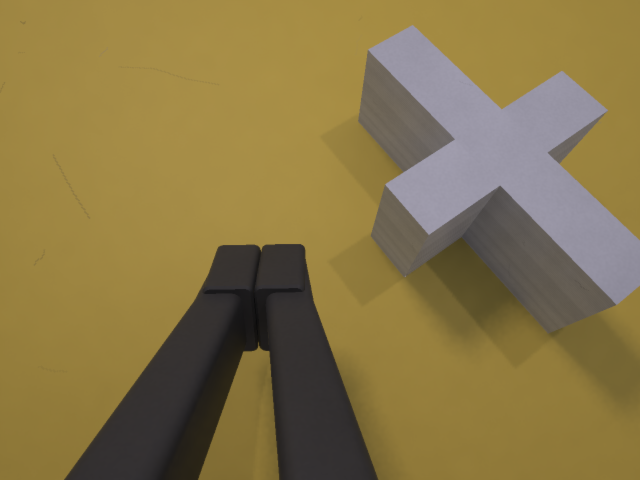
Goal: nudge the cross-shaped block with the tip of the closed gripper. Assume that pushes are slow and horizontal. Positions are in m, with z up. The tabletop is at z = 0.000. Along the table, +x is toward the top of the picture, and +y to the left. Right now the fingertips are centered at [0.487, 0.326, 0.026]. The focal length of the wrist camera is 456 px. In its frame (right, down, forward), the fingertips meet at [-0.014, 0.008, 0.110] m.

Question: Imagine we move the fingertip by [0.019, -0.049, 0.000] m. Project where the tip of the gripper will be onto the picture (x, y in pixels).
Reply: [456, 203]

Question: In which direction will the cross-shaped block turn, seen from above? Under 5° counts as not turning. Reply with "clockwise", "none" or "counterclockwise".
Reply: counterclockwise
